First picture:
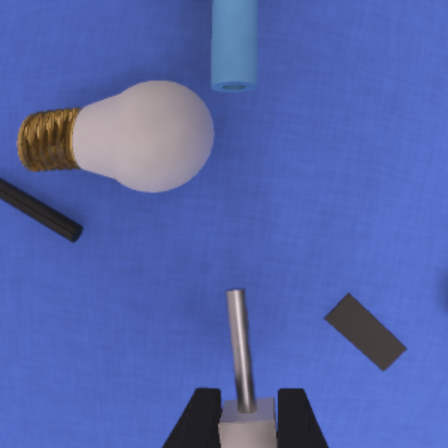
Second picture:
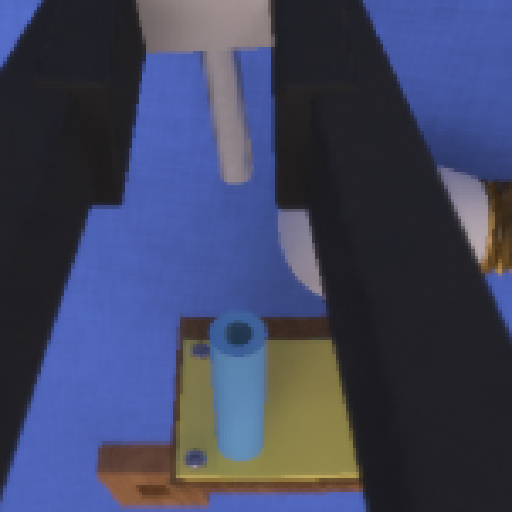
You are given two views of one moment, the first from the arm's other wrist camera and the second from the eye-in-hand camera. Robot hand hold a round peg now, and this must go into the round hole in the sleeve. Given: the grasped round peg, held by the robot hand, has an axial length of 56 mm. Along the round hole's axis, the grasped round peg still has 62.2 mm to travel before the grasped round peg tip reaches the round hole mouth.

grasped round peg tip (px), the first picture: (235, 289)
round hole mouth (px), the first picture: (234, 87)
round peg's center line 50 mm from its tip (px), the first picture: (250, 433)
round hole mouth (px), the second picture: (238, 333)
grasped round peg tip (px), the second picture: (235, 169)
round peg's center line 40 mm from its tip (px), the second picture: (212, 13)
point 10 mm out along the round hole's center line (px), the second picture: (237, 310)
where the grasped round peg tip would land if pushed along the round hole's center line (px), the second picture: (238, 346)
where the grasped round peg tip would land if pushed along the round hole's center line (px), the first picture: (232, 84)
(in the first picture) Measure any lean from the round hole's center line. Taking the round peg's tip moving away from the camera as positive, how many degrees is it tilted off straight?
7°
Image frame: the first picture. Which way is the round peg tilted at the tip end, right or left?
Left
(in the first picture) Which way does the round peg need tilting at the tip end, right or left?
Right
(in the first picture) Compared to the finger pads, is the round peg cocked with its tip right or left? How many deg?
left, 4°
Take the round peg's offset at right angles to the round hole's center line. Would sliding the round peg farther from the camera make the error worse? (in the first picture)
No
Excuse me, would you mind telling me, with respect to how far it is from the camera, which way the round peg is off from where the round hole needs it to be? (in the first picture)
Too near the camera
